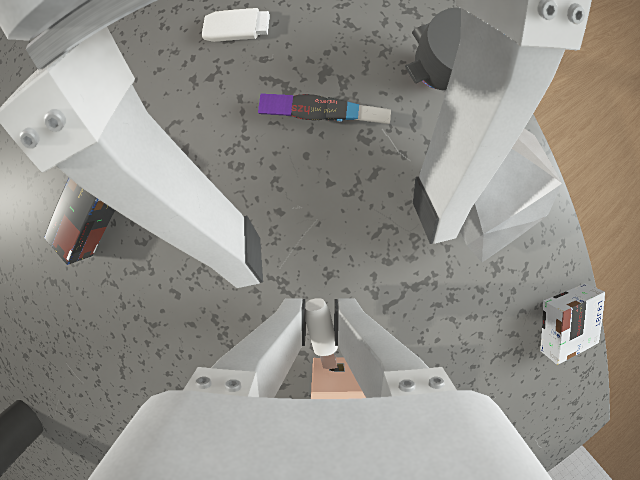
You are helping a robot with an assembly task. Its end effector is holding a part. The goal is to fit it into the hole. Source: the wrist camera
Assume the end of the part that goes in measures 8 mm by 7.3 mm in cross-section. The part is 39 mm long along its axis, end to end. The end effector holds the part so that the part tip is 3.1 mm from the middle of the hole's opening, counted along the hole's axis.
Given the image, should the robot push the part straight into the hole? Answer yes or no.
No. Tilt the part's tail end 10.6 degrees right and 13.1 degrees away from the camera, pivoting on its tip. Shift the part 3.5 mm right and 1.5 mm away from the camera. Then slide it straight in.
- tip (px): (330, 363)
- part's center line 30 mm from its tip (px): (318, 319)
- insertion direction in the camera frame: [0.00, 0.99, 0.17]
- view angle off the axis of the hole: 57.1 degrees
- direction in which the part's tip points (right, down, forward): [0.20, 0.91, 0.37]
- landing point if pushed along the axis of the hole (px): (329, 368)
